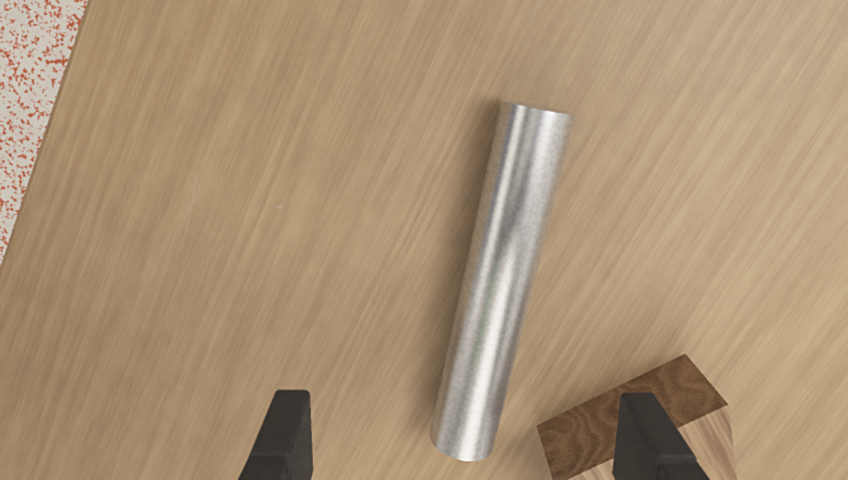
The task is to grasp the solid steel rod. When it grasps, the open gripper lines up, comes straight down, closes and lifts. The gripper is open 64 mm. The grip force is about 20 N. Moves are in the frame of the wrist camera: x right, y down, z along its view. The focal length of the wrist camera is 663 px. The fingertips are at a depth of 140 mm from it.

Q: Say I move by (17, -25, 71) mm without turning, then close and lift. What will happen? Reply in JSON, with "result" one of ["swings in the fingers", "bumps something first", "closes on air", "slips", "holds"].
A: {"result": "slips"}

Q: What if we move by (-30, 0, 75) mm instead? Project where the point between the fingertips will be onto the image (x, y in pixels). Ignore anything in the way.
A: (357, 365)

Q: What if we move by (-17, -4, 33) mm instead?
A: (391, 381)

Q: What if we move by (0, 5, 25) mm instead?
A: (457, 422)

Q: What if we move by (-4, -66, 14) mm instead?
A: (441, 131)

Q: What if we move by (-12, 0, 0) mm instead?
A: (409, 432)
